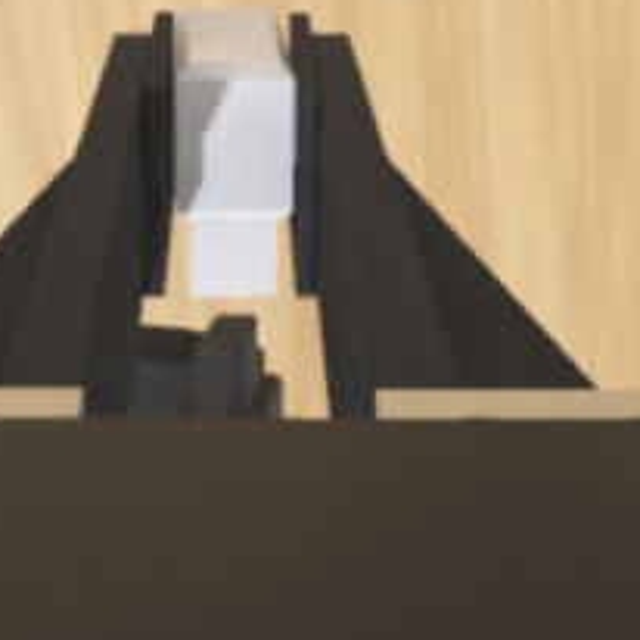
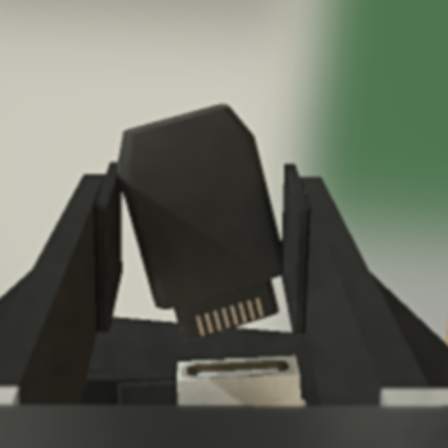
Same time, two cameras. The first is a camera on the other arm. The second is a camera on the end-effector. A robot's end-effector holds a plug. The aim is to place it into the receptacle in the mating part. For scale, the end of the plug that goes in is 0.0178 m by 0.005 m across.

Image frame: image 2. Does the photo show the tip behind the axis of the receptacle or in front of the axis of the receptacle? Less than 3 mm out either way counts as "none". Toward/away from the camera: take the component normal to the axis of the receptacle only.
none
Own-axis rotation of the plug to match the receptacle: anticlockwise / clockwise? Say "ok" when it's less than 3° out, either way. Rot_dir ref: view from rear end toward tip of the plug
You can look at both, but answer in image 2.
clockwise
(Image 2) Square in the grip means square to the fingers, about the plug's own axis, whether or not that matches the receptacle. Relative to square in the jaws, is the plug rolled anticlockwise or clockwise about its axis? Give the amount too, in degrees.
anticlockwise, 9°
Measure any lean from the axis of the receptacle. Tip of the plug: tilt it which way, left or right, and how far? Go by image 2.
11° to the left
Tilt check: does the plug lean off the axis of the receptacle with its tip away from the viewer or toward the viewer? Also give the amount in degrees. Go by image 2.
toward, 1°
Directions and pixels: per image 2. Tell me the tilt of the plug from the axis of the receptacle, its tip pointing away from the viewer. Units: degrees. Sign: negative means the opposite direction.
-1
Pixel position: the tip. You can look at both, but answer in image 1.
x=227, y=331
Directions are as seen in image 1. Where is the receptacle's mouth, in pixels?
x=229, y=255
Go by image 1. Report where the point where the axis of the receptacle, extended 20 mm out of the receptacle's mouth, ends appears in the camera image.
x=228, y=428
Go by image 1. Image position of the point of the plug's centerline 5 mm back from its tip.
x=228, y=378
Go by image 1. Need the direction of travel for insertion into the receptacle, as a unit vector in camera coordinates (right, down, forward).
[0.01, -0.97, -0.26]
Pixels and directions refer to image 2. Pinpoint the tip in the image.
x=230, y=324
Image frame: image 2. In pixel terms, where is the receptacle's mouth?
x=237, y=368
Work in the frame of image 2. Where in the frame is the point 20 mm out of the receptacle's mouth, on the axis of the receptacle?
x=232, y=259
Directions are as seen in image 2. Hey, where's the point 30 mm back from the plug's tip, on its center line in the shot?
x=187, y=160
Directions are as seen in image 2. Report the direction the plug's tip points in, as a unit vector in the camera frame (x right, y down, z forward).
[0.25, 0.95, 0.19]
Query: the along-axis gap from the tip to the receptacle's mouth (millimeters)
8 mm
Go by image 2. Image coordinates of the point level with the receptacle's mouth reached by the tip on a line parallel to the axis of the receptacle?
x=233, y=368
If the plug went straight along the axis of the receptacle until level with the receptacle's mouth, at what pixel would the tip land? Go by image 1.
x=228, y=258
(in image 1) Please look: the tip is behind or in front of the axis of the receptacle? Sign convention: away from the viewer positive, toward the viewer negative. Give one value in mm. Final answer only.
-1
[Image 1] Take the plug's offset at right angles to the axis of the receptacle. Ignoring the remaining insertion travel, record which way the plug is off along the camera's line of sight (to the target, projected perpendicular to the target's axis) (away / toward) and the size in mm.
Toward, 1 mm
